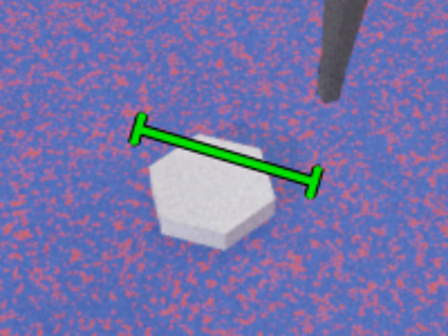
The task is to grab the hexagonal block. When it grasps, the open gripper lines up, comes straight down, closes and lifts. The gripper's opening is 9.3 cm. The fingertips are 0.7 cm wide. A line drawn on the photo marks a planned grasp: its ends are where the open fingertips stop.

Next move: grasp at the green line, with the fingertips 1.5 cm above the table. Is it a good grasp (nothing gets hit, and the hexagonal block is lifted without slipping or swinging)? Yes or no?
No
